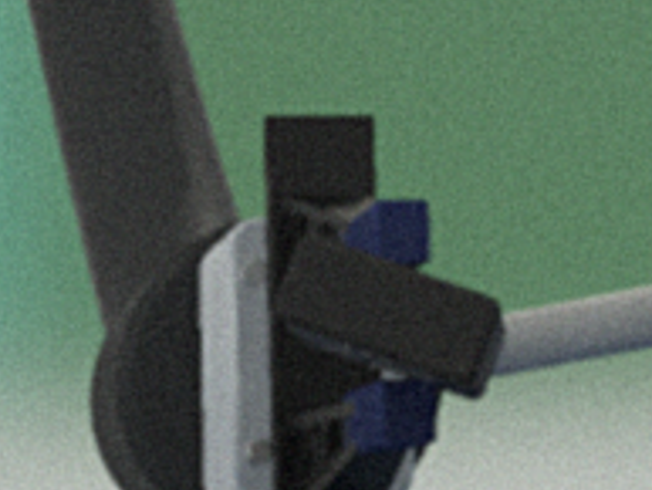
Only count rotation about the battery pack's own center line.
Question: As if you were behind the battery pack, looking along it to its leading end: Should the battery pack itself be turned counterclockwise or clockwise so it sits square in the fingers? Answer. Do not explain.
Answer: clockwise
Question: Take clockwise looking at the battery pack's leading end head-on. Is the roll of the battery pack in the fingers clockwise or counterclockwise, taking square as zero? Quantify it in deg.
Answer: clockwise, 22°
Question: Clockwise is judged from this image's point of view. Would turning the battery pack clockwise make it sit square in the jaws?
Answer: no
